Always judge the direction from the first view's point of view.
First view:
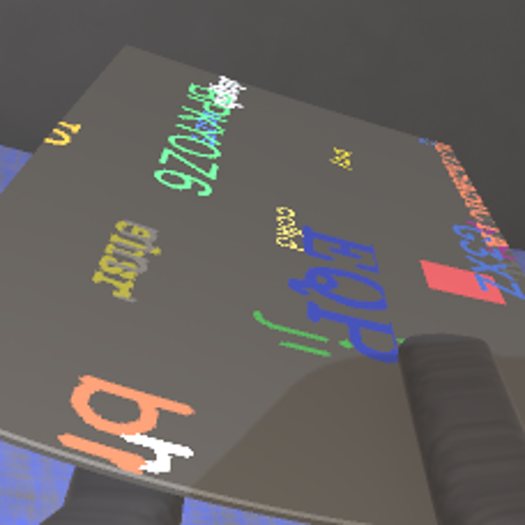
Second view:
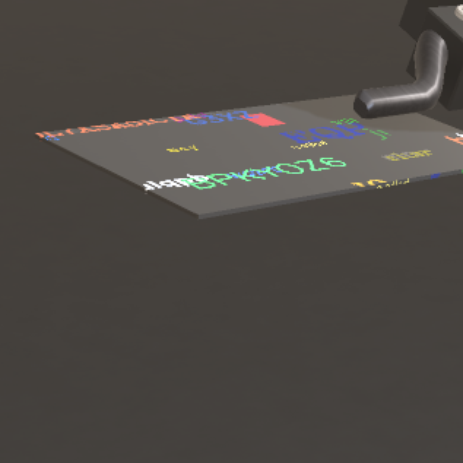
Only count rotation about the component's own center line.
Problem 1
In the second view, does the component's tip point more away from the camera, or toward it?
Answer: Toward

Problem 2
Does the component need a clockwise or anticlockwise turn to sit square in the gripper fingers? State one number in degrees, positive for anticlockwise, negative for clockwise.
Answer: +20
